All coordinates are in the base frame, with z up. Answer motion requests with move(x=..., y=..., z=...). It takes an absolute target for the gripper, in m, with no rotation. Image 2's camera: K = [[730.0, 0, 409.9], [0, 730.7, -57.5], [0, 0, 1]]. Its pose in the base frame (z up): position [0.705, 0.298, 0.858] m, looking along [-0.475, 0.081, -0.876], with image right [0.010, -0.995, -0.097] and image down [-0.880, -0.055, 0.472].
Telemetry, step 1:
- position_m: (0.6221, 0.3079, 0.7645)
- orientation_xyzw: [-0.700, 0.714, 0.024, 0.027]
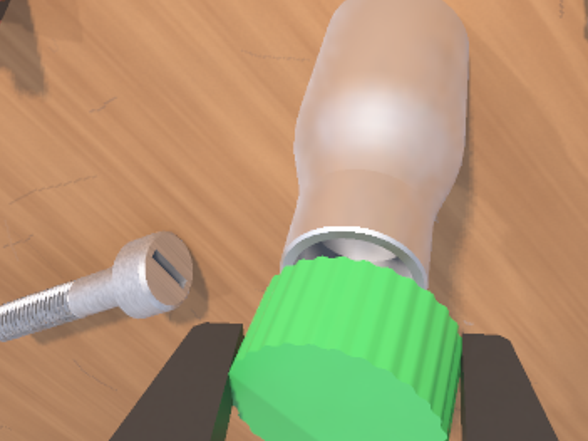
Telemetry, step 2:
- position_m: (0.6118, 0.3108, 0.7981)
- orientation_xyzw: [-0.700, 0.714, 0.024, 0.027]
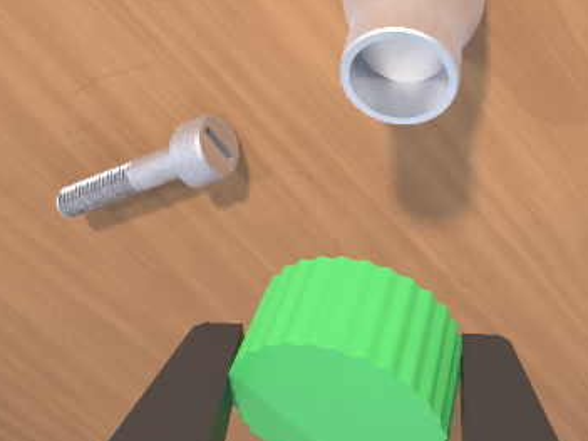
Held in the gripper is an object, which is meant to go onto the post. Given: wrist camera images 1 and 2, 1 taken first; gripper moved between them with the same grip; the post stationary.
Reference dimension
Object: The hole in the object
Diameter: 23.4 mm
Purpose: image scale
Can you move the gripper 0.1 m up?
move(x=0.6118, y=0.3108, z=0.8981)
